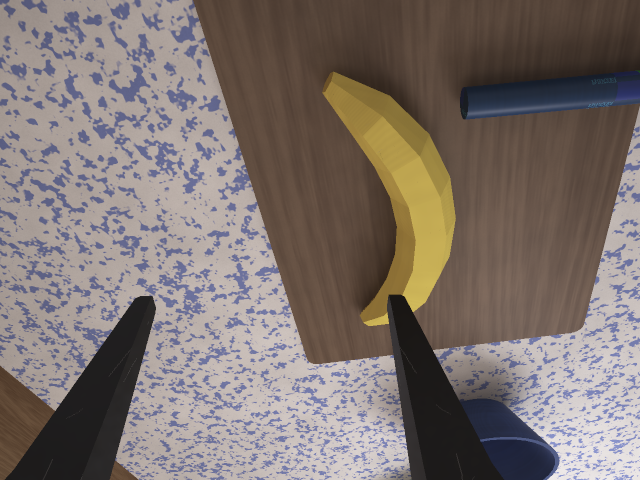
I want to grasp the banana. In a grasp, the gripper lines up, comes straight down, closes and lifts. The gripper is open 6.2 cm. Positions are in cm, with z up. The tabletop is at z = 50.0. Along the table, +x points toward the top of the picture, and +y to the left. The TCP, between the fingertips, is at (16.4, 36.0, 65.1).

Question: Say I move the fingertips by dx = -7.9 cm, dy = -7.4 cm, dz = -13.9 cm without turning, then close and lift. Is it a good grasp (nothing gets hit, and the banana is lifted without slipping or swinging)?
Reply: Yes

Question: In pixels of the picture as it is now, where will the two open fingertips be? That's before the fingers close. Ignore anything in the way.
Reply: (367, 218) and (471, 218)

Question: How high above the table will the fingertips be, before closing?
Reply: 1.2 cm

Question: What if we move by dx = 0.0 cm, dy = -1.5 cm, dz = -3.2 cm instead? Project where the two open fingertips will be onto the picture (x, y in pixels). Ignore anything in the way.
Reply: (226, 226) and (422, 226)

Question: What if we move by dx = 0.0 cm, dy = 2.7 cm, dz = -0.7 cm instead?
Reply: (61, 285) and (288, 284)
